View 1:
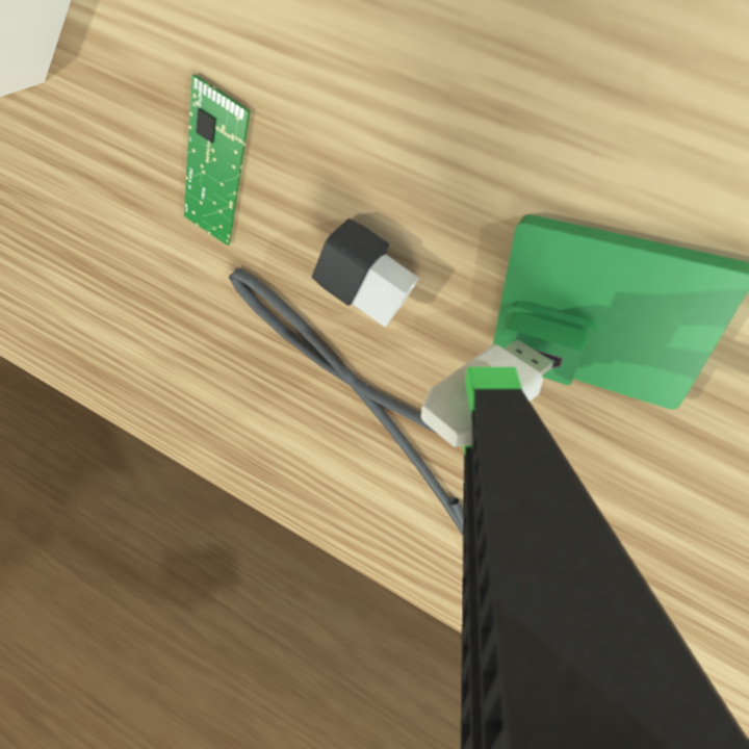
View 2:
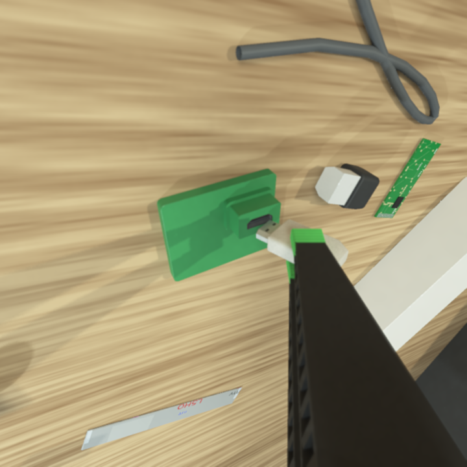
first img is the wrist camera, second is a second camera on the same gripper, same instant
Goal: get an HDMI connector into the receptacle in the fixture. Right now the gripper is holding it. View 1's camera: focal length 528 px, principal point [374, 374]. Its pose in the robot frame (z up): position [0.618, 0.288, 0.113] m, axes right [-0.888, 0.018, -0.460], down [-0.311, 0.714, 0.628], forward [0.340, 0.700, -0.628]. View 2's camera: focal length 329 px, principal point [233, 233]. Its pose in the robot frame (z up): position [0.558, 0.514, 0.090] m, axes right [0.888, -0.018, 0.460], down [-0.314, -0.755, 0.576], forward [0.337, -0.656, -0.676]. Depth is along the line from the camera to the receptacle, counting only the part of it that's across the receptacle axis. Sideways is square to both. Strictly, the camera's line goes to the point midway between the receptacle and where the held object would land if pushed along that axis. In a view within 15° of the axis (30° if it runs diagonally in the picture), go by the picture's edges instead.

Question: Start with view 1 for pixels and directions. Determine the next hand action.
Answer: Tilt the HDMI connector's tail end 22 degrees right and 5 degrees to the near side, pivoting on its tip. Shift the HDMI connector 1.3 mm right and 2.8 mm to the far side. Then guide it straight in.
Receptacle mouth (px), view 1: [537, 357]
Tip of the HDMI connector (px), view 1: [534, 355]
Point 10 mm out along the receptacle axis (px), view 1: [529, 376]
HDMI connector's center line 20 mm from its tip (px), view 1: [492, 386]
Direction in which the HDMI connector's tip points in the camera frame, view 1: [0.76, -0.49, 0.42]
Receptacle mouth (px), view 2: [259, 220]
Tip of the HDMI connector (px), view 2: [263, 227]
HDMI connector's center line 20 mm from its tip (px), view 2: [296, 242]
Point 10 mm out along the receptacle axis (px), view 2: [270, 231]
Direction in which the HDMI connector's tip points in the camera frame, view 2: [-0.76, -0.38, 0.52]
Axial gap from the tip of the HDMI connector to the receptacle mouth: 2.7 mm
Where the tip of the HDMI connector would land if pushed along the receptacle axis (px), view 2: [261, 224]
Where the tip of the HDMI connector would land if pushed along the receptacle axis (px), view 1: [536, 350]
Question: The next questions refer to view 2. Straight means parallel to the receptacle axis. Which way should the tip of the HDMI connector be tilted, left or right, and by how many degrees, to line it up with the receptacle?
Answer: Right, 20 degrees
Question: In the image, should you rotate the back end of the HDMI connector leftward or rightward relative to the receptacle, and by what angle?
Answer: Leftward, 20°
